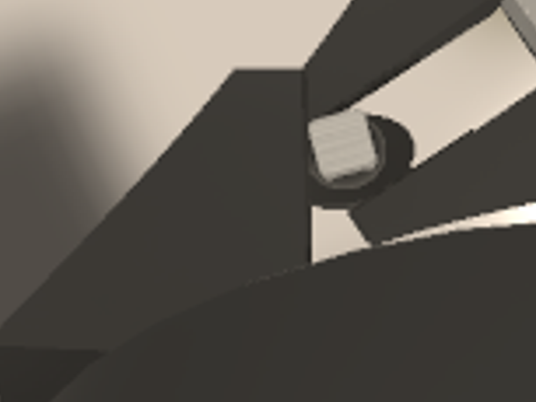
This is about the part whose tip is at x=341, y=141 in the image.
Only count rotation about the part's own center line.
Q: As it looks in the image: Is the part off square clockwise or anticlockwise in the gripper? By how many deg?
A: clockwise, 18.5°
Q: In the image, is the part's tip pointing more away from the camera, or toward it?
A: toward
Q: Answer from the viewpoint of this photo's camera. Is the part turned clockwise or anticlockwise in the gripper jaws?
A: clockwise
